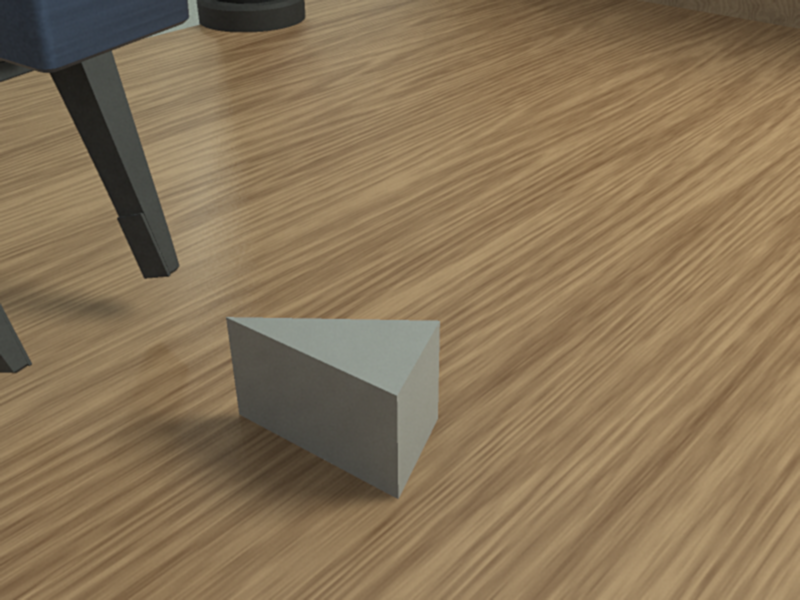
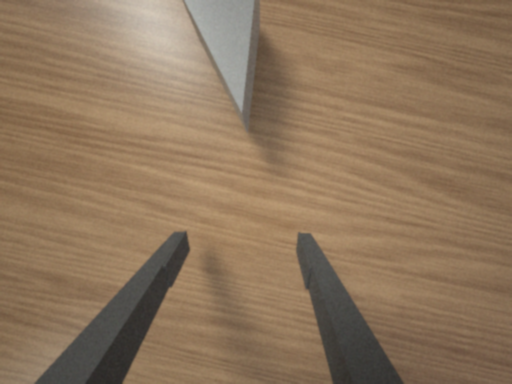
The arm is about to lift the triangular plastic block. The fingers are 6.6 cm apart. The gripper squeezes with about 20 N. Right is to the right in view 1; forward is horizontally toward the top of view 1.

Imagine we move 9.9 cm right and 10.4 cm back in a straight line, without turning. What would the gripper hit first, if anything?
The triangular plastic block
